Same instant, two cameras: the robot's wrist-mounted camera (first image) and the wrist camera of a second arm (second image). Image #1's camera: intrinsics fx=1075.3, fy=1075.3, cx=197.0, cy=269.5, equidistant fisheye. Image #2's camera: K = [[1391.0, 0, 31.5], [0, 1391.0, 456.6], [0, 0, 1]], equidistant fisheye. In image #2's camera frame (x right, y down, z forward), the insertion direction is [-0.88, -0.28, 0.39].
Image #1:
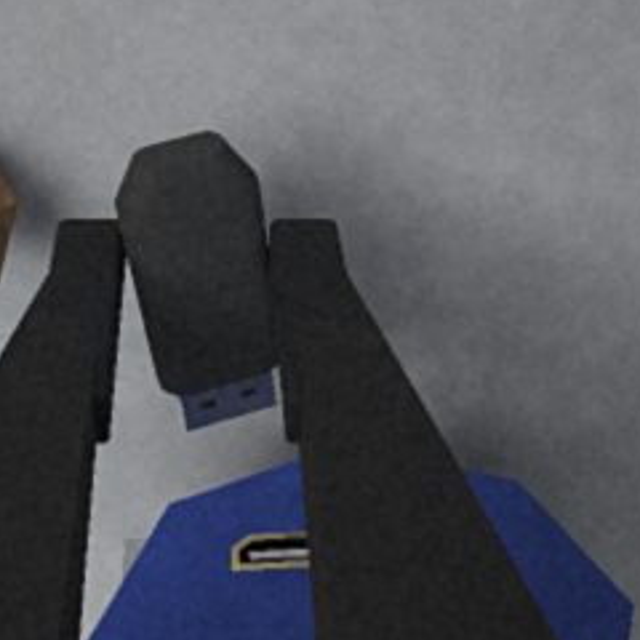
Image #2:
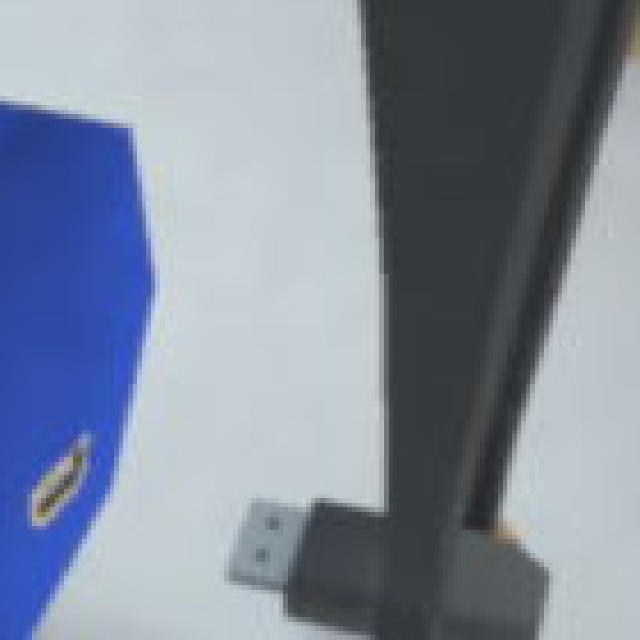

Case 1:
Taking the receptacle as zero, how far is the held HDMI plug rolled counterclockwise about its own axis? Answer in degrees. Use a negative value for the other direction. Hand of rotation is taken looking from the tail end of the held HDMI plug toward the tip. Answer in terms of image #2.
+14.1

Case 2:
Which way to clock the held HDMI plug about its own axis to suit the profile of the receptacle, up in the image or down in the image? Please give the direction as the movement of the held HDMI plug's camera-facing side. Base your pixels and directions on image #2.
Up

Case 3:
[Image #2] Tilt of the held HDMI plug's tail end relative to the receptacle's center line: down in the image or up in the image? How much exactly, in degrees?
4.7 degrees up

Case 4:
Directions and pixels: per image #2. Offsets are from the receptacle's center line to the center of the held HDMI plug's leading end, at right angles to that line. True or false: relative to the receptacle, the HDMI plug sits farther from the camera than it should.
True

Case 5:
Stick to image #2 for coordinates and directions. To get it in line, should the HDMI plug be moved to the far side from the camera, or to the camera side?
To the camera side, 9.8 mm.

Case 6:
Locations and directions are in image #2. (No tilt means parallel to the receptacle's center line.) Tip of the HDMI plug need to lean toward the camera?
No

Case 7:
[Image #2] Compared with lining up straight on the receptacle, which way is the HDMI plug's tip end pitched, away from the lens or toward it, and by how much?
Toward the lens, 3.2°
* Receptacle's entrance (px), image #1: [284, 550]
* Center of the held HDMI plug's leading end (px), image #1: [228, 410]
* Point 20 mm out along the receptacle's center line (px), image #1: [283, 460]
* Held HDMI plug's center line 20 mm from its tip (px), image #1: [208, 304]
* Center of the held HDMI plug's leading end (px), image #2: [239, 542]
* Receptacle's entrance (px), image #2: [60, 485]
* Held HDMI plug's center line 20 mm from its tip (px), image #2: [373, 573]
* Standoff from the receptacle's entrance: 25.2 mm
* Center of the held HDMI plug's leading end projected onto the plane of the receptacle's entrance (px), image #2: [82, 492]
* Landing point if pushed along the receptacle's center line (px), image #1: [235, 525]

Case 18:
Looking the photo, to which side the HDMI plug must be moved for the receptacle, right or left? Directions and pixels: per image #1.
Right

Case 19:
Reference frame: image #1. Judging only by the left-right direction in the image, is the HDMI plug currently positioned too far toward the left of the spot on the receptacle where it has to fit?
Yes
